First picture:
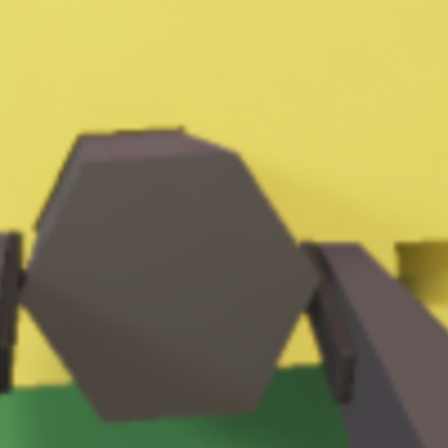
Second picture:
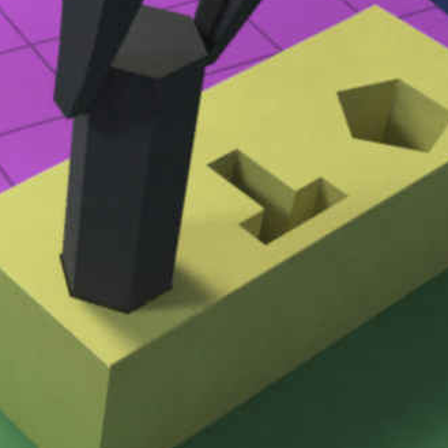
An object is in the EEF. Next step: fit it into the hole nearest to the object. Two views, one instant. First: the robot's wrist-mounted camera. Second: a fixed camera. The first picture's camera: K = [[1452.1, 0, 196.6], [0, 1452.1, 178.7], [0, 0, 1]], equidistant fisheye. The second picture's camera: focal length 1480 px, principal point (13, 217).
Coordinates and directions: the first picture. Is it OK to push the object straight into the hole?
Yes. It's lined up and straight, so slide it straight in.
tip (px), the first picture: (137, 221)
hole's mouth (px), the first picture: (136, 221)
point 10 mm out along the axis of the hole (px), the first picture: (139, 226)
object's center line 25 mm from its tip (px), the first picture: (145, 236)
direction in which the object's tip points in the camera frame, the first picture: [-0.08, -0.06, 0.99]
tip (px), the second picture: (116, 270)
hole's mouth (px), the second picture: (115, 271)
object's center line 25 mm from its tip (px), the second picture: (123, 205)
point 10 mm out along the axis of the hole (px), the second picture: (118, 246)
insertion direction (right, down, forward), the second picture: [-0.04, 0.74, 0.68]
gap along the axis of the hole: 0.2 mm
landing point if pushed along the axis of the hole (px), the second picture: (116, 271)
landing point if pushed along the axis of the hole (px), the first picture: (137, 221)

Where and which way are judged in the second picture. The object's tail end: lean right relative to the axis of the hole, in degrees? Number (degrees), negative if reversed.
0
